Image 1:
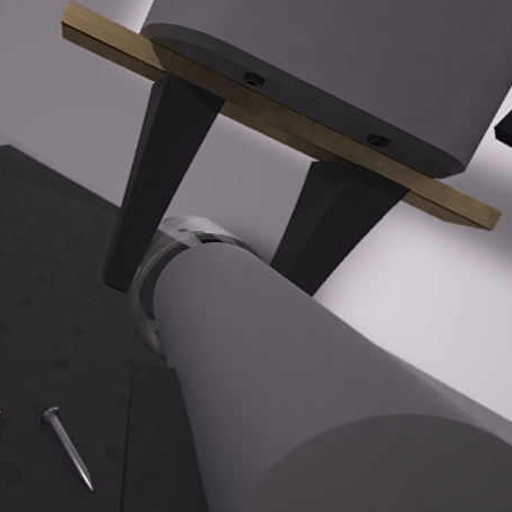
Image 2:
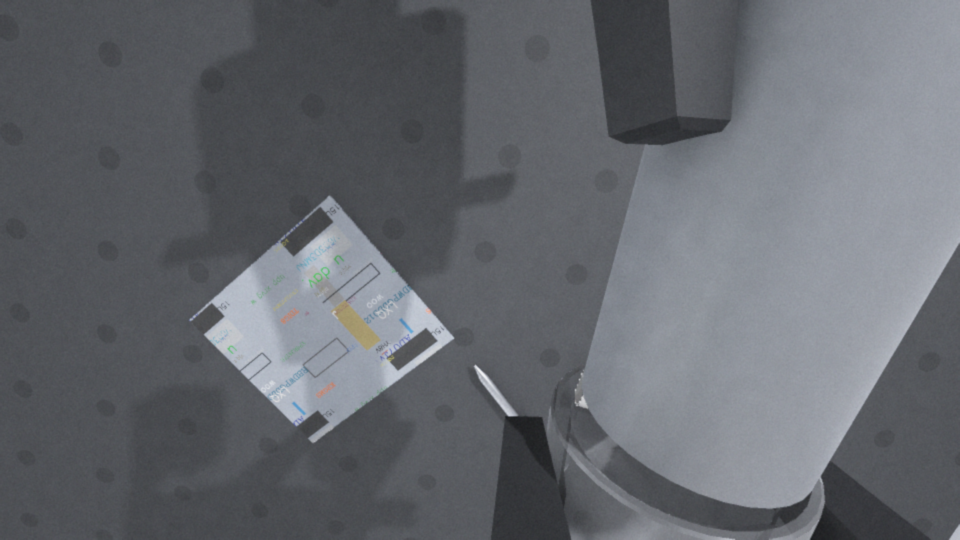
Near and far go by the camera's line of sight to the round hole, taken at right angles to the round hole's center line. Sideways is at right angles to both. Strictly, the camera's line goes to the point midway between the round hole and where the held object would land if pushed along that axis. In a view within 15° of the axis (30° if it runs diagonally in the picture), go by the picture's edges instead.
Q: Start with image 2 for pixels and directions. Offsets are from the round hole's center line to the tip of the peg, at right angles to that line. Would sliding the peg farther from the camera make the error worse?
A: No

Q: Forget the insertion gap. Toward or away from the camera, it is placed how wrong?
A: Too much toward the camera

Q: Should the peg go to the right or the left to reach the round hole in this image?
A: The left

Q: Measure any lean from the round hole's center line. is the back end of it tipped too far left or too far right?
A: right

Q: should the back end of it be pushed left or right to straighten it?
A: left
